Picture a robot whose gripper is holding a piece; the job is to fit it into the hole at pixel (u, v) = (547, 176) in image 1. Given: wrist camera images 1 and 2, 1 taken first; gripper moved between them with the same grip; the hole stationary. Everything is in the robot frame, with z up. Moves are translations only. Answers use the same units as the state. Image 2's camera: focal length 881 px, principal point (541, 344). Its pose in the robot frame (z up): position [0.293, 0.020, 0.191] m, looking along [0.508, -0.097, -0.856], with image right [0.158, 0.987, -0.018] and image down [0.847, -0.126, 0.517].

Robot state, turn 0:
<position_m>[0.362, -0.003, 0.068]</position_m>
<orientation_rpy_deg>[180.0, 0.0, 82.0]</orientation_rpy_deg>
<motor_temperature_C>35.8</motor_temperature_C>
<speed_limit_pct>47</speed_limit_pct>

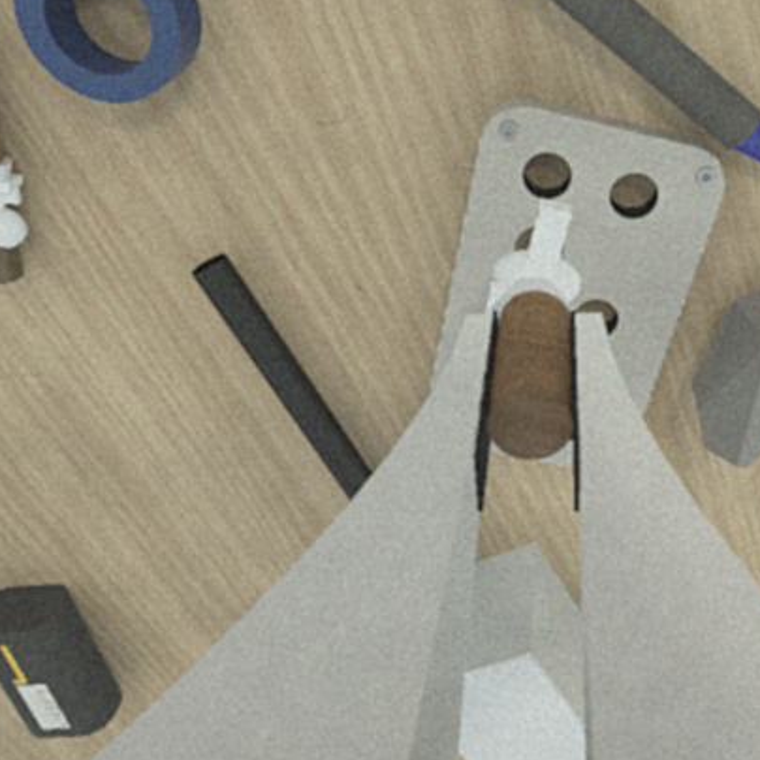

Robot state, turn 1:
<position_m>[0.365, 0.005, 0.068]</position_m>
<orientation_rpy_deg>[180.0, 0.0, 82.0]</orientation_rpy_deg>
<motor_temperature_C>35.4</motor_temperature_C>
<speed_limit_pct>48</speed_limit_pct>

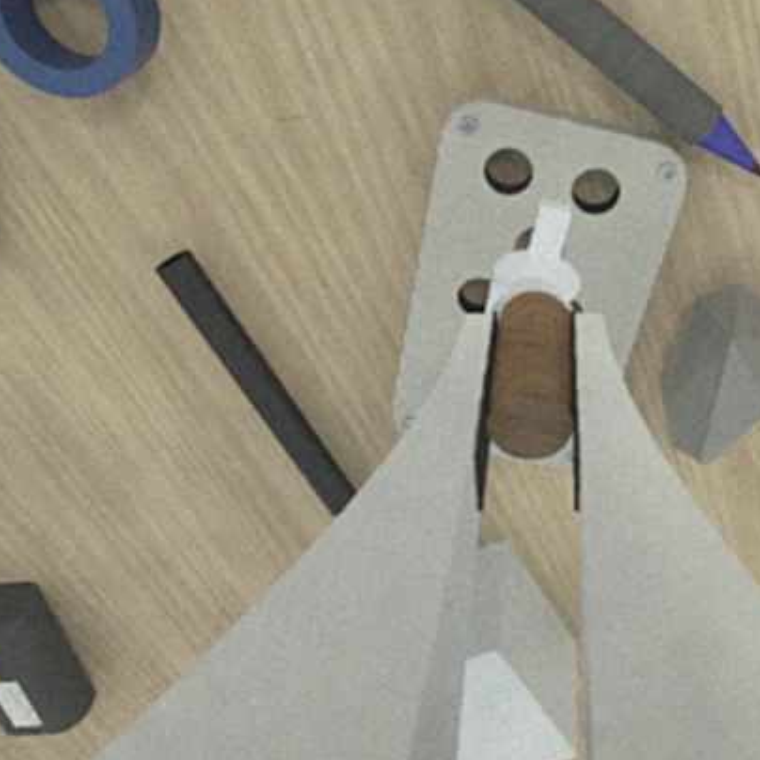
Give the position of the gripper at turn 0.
[0.362, -0.003, 0.068]

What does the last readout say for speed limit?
48%
